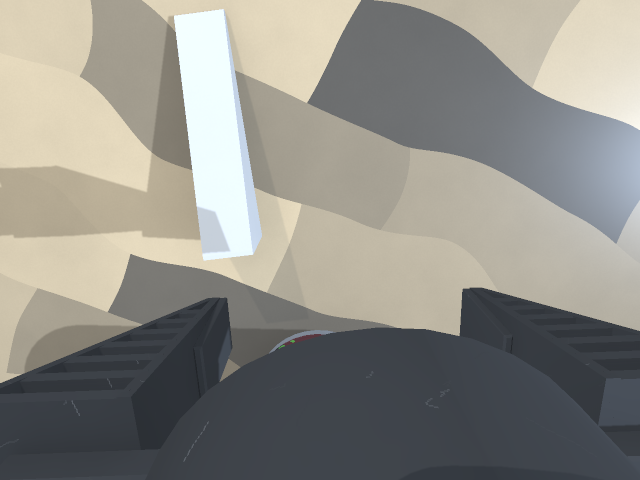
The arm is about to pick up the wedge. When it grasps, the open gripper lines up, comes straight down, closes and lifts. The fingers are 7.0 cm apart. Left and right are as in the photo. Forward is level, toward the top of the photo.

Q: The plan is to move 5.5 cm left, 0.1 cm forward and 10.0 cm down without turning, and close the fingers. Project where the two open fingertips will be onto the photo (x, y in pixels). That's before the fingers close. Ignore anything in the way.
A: (164, 233) and (294, 228)

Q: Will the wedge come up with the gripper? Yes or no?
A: Yes

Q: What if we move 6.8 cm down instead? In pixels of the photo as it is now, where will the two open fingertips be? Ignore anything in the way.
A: (259, 254) and (410, 248)
